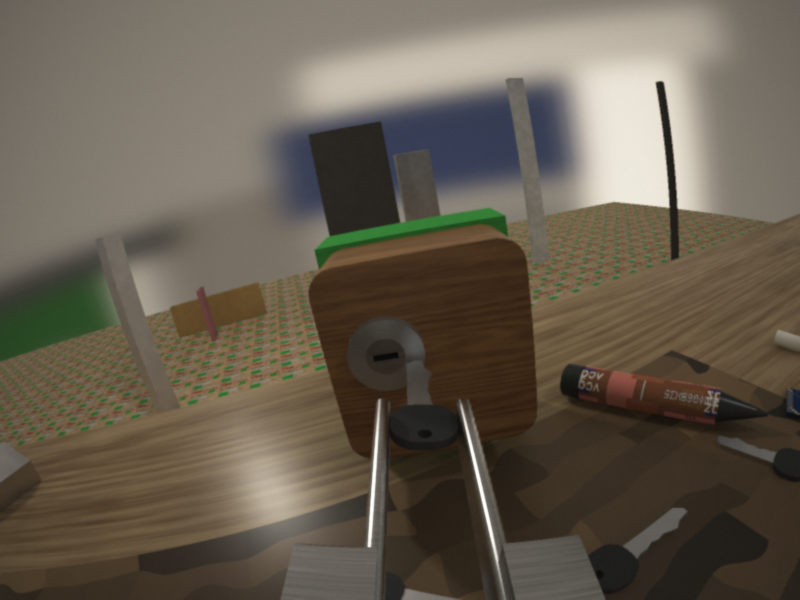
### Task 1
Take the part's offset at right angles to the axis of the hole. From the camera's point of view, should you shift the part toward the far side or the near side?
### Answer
The near side
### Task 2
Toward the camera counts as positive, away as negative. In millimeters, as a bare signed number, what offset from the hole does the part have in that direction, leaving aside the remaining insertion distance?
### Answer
-1.8
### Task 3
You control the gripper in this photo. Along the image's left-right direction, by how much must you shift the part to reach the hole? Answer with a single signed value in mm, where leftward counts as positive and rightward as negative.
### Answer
+11.9 mm
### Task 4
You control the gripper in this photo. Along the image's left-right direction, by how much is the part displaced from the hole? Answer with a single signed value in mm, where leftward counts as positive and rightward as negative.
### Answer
-11.9 mm
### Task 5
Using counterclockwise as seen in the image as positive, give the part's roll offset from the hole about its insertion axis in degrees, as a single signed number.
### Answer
-11
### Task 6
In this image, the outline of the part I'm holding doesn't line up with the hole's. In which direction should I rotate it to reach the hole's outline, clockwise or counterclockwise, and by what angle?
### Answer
Counterclockwise, 11°.
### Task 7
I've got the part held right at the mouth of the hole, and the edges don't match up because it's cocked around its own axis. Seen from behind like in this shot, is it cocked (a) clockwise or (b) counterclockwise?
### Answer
a
